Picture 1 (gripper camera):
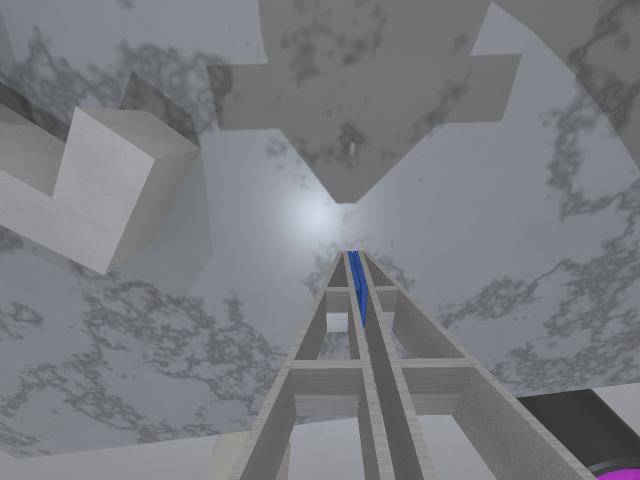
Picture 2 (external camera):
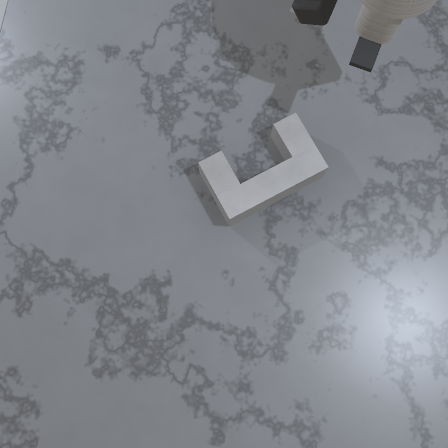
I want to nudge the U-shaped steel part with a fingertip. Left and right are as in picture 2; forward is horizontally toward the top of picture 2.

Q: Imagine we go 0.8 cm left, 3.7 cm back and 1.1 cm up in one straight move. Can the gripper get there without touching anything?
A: Yes
